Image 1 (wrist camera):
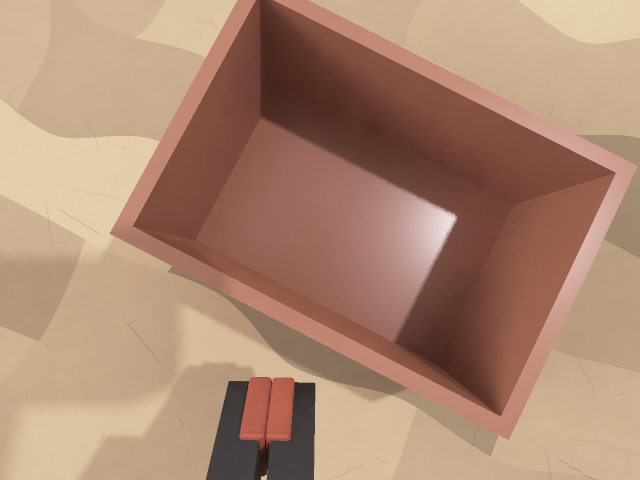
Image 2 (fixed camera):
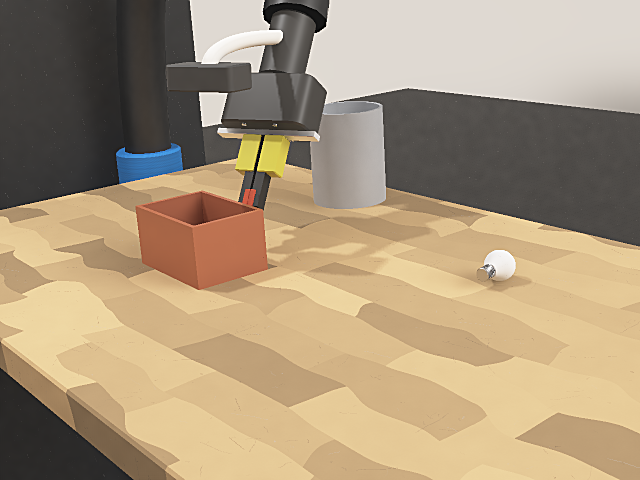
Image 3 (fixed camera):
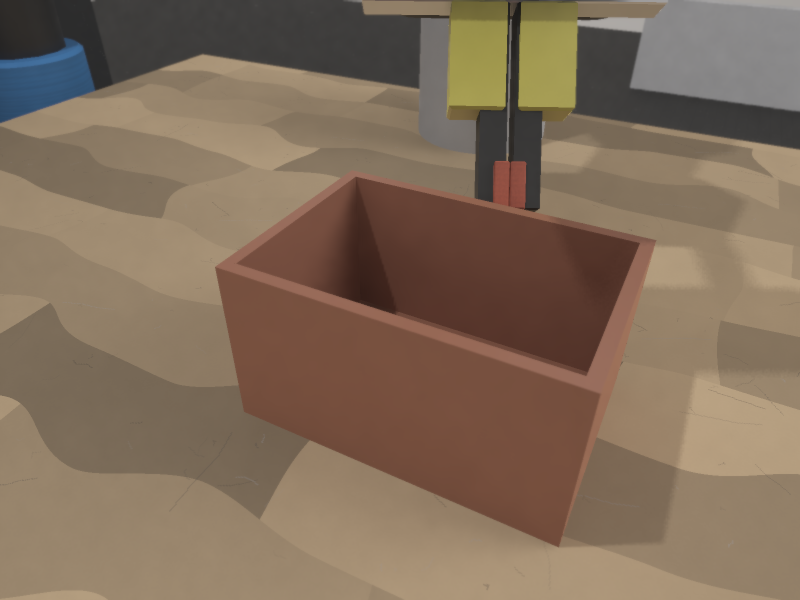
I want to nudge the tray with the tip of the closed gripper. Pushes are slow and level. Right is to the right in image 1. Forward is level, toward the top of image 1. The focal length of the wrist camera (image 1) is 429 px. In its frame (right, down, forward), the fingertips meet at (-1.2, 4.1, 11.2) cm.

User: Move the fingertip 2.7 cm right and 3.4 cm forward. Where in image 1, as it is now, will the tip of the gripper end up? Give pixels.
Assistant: (374, 265)

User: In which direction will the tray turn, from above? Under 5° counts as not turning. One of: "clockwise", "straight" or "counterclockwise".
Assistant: counterclockwise

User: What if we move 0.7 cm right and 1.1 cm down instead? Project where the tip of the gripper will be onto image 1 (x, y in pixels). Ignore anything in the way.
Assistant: (300, 385)

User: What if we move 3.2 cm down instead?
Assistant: (282, 368)

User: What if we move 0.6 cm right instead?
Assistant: (294, 397)

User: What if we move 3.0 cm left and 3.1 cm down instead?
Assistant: (190, 368)

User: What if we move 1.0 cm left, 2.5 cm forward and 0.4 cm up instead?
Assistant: (234, 303)
